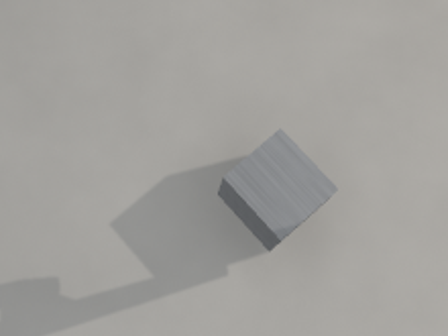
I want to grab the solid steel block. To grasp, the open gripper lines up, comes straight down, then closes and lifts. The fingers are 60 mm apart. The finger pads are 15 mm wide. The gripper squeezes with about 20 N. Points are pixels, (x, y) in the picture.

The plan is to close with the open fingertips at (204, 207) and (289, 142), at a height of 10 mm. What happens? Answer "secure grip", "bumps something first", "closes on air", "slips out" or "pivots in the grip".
secure grip
